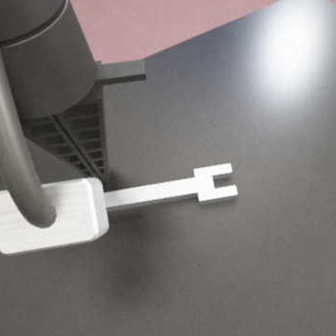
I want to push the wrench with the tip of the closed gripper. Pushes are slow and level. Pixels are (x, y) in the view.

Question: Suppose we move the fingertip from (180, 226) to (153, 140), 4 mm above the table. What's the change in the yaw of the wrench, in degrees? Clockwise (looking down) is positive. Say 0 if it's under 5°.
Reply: -44
